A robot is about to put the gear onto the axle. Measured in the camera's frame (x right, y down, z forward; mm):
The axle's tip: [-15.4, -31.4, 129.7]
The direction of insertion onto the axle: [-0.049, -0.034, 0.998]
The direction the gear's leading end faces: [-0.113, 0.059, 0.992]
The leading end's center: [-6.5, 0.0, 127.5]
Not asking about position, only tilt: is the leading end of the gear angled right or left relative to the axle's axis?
Left
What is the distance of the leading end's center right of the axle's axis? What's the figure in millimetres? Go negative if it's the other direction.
9
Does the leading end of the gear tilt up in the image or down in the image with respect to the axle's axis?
Down
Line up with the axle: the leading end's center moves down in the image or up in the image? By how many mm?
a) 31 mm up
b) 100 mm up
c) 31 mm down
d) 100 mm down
a
